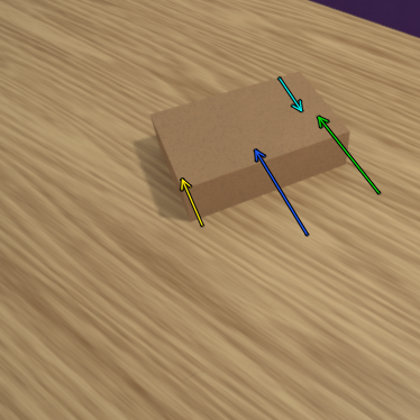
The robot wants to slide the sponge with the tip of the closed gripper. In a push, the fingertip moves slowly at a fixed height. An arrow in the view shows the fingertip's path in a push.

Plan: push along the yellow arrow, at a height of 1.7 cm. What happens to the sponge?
It slides, and turns clockwise by about 20° (seen from above).
